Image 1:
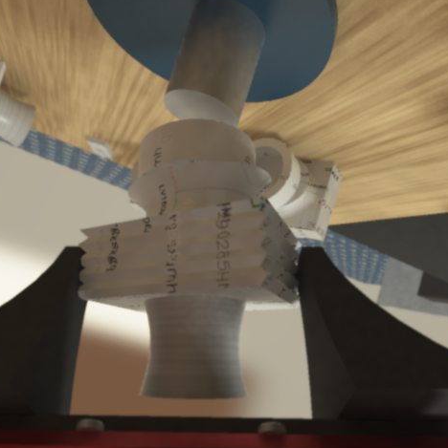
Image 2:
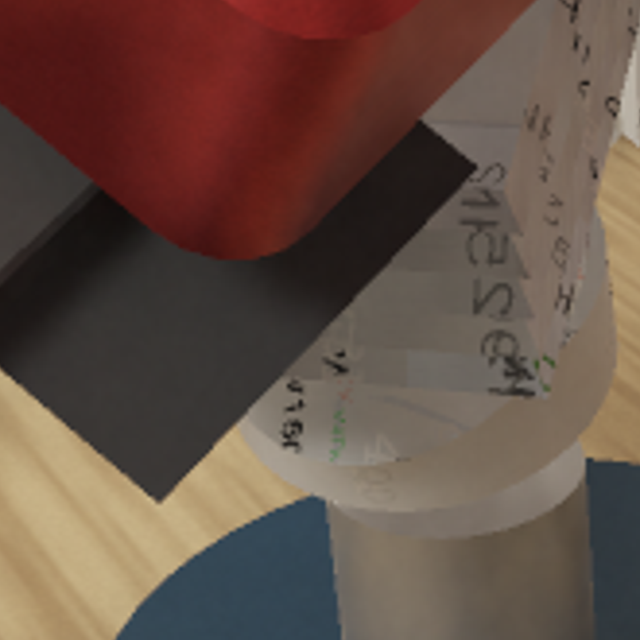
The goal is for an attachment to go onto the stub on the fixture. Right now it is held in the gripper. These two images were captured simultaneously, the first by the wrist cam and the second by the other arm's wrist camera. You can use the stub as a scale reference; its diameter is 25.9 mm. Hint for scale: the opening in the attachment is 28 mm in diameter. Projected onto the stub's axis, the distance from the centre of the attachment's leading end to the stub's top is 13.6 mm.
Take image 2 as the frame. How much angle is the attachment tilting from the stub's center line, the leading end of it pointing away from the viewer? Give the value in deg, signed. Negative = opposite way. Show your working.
If it were straight, the attachment would be seen about 61° from end-on
It's seen about 43° from end-on
Its back end leans 61 - 43 = 18° toward the viewer, so its leading end points away from the viewer
Answer: +18

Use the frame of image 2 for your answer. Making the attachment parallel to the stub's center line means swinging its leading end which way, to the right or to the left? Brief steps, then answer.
Leading end at (421, 358)
10 mm back along its center line: (406, 287)
If it were straight, that would be at (412, 265)
The difference has a component of 7.6 px to the left
At about 10.7 px/mm, that's 7.6 / 10.7 = 0.7 mm
Its back end leans asin(0.7 / 10) = 4° that way, so its leading end points to the right
Answer: Left

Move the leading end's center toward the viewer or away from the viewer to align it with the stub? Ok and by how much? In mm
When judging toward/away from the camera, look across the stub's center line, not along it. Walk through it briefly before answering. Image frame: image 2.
Image 2: leading end at (421, 358), stub at (454, 466)
Image 1: leading end at (197, 153), stub at (200, 113)
Let g be the gap along the axis, d the offset away from image 2's camera, and s the offset to the right in image 2
s ≈ -2.2 mm
In image 2 it looks 10.6 mm out along the axis: 0.86 g + 0.52 d = 10.6
In image 1 it looks 3.0 mm across the axis (right is positive): -0.61 d - 0.79 s = 3.0
Solving: g = 13.6 mm, d = -2.1 mm
Answer: 2.1 mm away
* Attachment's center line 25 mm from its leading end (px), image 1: (196, 225)
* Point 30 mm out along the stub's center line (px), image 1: (173, 197)
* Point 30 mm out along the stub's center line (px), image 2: (430, 192)
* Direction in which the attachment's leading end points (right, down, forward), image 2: [0.14, 0.67, 0.73]
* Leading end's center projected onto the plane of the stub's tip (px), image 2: (432, 479)
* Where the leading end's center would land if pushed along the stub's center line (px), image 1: (209, 115)
